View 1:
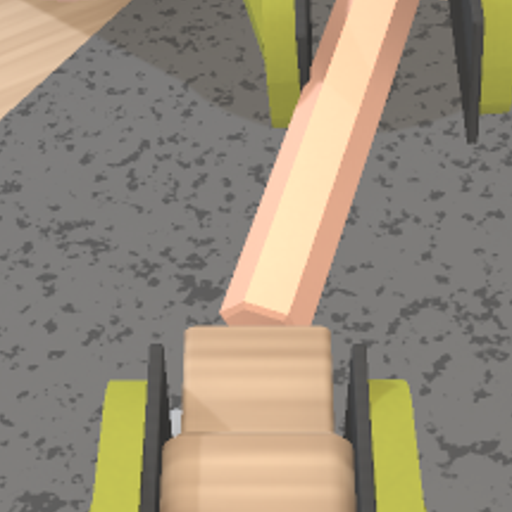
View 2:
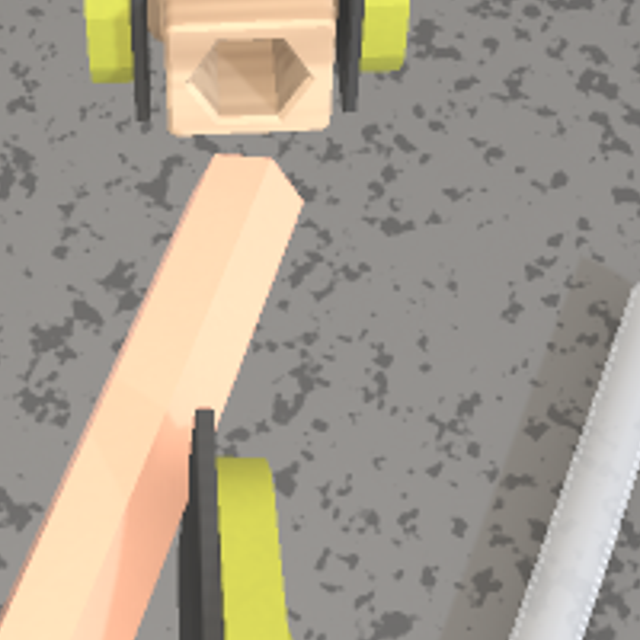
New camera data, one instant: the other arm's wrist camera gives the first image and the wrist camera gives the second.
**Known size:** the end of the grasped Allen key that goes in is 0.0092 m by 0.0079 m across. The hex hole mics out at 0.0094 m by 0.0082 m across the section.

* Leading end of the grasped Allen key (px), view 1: [260, 330]
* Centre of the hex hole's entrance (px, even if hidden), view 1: [257, 361]
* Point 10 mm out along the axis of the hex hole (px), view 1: [257, 280]
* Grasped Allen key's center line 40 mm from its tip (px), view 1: [364, 37]
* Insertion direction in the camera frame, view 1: [0.00, 0.81, -0.59]
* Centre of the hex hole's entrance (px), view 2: [249, 82]
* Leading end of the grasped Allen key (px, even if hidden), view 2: [249, 192]
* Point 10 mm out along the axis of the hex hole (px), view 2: [255, 173]
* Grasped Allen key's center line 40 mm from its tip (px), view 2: [93, 560]
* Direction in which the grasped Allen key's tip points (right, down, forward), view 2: [0.31, -0.69, 0.65]
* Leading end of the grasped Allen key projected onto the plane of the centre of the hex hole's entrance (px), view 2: [245, 126]
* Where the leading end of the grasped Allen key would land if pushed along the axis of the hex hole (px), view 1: [261, 391]

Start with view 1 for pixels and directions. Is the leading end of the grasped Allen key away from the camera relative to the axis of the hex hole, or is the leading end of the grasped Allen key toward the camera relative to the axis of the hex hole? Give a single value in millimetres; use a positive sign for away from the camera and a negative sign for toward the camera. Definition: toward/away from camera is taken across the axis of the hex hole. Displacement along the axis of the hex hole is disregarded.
4.9

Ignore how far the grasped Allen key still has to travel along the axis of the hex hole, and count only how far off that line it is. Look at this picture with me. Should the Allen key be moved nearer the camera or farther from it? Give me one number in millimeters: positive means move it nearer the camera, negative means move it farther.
+4.9 mm

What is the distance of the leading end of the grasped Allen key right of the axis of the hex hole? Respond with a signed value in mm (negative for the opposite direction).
0.3

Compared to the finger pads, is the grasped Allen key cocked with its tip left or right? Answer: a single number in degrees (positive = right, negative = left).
-18

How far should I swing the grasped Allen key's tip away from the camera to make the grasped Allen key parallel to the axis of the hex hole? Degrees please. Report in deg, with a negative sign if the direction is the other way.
-9

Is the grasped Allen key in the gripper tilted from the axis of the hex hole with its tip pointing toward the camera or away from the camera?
Away

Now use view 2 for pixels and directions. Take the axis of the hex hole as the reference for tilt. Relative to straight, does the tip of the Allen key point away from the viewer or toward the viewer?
away

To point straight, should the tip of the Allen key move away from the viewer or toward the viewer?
toward
